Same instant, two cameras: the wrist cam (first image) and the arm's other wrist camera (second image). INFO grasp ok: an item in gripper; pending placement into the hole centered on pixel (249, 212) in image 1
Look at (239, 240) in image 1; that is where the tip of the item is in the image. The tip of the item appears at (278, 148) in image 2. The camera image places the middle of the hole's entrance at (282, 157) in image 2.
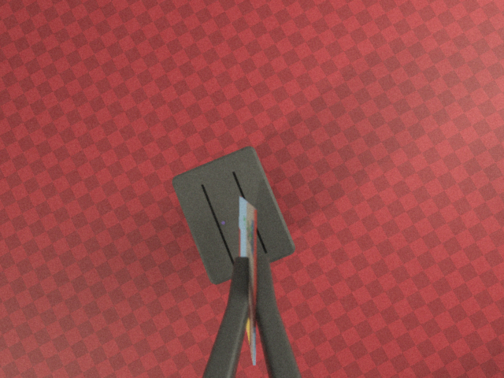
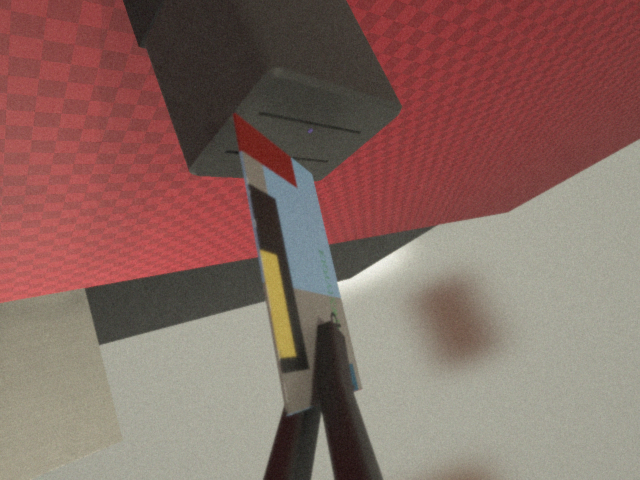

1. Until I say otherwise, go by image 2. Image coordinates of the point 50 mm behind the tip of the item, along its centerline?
(306, 282)
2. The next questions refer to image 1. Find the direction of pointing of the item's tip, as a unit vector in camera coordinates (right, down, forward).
[-0.10, -0.03, 0.99]
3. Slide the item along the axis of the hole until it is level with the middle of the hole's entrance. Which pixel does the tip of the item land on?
(240, 239)
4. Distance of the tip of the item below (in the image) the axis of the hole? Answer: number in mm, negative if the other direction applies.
17.2
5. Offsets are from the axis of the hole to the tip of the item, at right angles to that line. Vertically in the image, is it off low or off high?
Low
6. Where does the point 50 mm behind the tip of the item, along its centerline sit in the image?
(246, 261)
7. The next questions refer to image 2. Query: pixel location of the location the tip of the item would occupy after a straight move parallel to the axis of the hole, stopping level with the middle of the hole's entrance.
(273, 135)
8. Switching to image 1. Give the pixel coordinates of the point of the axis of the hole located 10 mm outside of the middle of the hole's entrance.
(248, 212)
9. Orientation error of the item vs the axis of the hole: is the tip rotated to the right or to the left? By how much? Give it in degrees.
left, 8 degrees
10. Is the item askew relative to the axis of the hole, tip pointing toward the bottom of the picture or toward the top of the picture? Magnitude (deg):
up, 6 degrees
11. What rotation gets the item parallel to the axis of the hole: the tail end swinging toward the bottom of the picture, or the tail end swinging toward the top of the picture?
up
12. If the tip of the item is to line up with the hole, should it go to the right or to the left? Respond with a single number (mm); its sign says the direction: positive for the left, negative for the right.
-5.6
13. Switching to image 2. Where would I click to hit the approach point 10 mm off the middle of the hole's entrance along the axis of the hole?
(291, 178)
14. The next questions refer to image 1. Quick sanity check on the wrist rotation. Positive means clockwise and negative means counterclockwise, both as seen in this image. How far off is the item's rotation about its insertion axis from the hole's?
22°
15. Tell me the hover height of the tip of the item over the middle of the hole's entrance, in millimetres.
5.5 mm
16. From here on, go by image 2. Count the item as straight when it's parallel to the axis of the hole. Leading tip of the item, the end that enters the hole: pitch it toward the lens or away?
Toward the lens
